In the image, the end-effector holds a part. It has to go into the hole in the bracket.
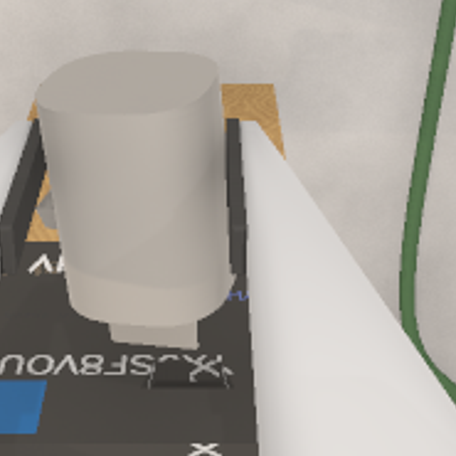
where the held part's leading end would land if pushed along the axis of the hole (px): [161, 380]
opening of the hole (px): [187, 374]

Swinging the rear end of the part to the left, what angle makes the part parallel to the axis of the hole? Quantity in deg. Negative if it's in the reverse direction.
-5

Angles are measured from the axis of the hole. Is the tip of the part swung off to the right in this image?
Yes.
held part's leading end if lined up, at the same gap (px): [187, 329]

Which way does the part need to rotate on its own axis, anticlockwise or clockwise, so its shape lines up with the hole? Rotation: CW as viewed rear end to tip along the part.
anticlockwise

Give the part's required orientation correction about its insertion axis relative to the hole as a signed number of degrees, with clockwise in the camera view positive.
-15°

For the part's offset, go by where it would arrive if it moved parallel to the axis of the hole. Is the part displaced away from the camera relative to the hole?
No

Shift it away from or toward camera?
Away
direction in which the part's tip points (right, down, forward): [0.09, 0.90, 0.42]
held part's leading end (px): [160, 334]
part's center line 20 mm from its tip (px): [147, 235]

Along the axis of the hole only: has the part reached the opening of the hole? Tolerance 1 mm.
no
